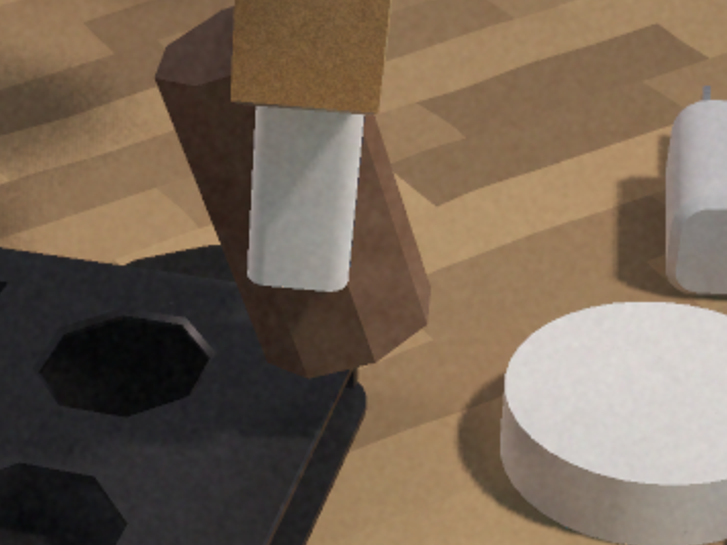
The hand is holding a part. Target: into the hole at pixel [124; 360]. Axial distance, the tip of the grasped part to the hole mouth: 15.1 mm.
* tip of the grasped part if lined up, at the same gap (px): (116, 287)

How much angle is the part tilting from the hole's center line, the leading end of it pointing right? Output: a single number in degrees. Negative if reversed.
17.2

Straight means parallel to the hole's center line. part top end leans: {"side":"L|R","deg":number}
{"side":"L","deg":17.2}

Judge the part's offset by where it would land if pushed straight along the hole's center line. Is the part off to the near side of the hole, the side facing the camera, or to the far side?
near

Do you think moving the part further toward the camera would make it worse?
Yes
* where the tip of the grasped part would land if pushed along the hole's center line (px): (348, 400)
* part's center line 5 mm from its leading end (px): (339, 299)

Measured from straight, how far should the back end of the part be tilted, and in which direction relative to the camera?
6.5°, toward the camera

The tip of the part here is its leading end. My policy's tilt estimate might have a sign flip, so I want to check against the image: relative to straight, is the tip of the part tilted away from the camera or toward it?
The tip is tilted toward the camera.
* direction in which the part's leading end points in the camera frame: [0.36, 0.73, 0.58]
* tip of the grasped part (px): (349, 325)
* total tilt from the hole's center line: 18.4 deg
